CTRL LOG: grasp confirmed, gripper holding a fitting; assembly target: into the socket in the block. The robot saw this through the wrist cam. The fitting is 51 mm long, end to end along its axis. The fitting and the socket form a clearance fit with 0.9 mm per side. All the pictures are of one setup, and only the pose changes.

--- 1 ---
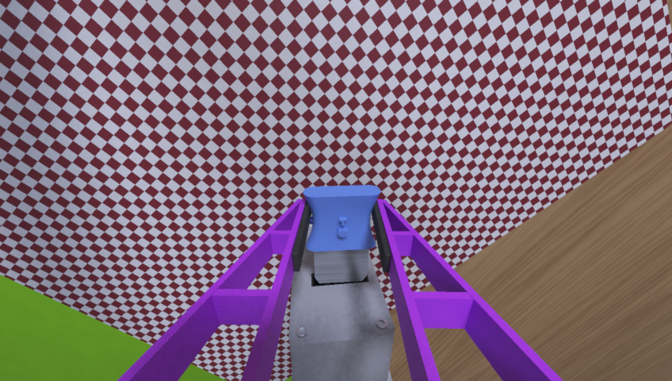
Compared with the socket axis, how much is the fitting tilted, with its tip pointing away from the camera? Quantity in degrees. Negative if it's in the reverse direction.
0

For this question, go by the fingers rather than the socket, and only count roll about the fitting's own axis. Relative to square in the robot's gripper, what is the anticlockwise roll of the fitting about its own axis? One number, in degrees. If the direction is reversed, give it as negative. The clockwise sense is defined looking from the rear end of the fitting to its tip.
+6

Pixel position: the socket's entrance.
(339, 277)

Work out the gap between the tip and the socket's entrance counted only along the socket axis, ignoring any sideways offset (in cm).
0.23 cm

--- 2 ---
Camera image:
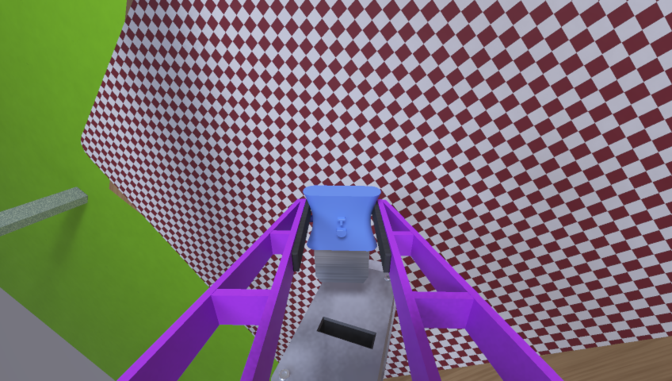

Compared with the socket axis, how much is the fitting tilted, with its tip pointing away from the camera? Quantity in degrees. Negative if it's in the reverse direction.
0

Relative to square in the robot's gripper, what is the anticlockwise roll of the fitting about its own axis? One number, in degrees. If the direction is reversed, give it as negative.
-2

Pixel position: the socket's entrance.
(346, 331)

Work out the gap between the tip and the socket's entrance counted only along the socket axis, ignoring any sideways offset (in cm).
2.70 cm

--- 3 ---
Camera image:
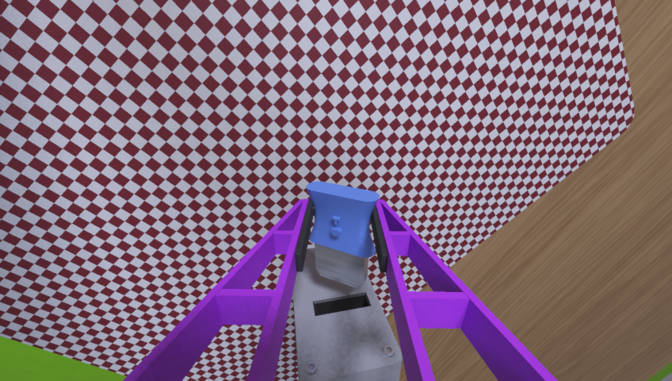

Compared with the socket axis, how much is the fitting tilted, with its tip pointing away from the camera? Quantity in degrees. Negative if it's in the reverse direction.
0

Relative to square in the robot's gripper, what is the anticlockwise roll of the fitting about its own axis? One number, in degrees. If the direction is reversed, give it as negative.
-25

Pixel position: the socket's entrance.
(341, 303)

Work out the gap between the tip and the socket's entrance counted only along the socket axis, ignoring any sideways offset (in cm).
1.56 cm

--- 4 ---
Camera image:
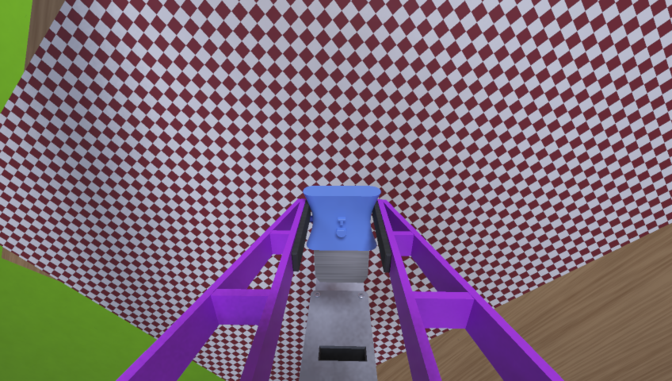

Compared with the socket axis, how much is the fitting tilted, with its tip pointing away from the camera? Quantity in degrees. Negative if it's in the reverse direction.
0

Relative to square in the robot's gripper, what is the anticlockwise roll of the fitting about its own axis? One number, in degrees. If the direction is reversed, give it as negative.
0

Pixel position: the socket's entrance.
(342, 353)

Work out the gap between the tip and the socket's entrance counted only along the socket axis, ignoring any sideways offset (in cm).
6.44 cm

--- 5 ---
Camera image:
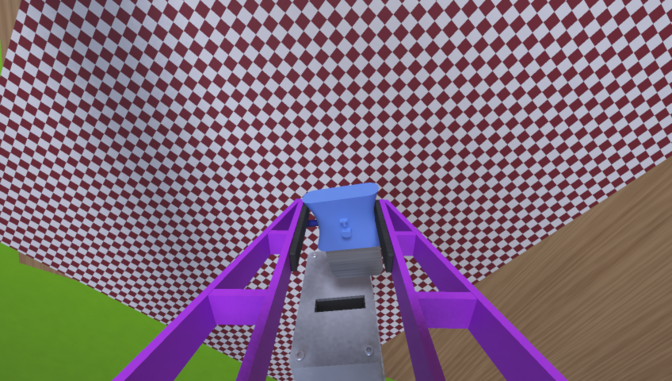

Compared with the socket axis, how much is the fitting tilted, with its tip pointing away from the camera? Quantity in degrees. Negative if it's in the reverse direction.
+4

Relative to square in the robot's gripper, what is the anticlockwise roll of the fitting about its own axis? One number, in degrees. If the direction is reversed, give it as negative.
-4

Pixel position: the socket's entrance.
(339, 303)

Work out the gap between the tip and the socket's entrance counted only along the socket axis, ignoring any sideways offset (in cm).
2.78 cm

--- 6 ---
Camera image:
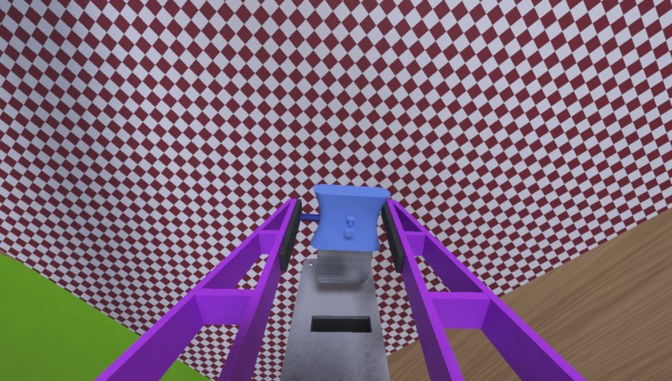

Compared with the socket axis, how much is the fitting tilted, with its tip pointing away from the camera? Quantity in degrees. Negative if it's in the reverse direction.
+1

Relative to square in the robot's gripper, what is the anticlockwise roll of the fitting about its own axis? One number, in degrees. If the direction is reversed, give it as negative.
+5

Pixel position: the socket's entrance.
(341, 323)

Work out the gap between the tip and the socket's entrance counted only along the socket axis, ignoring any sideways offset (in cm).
1.83 cm

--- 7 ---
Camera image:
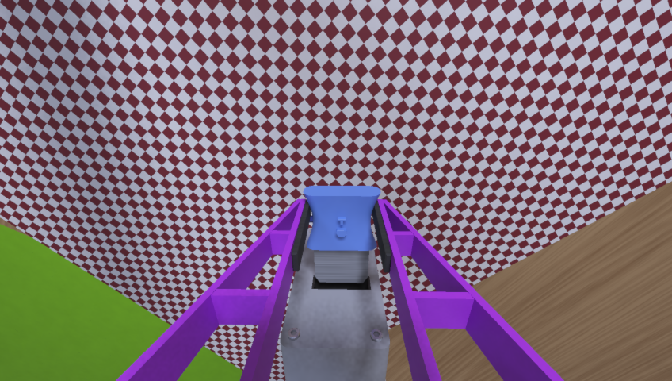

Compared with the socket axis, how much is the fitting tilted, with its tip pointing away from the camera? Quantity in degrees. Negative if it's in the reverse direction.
0

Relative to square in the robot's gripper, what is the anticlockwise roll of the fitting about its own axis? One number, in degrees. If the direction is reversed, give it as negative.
0

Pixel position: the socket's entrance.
(341, 282)

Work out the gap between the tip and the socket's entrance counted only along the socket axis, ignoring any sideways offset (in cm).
0.23 cm

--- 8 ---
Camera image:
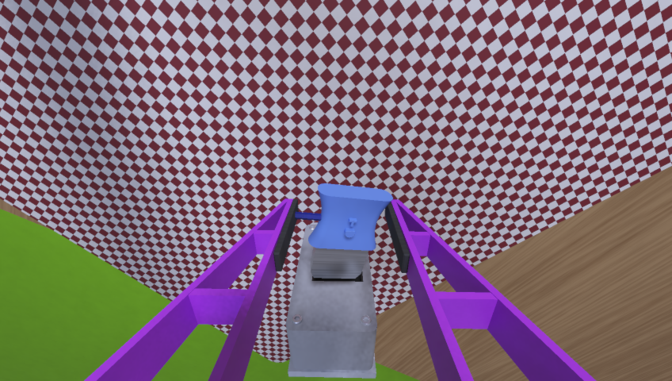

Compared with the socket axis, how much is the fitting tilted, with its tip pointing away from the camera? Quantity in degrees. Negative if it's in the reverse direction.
0

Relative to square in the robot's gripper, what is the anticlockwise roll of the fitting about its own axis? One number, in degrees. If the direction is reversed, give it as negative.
+10

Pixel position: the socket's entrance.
(337, 275)

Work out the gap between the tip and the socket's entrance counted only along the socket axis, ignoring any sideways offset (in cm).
1.54 cm
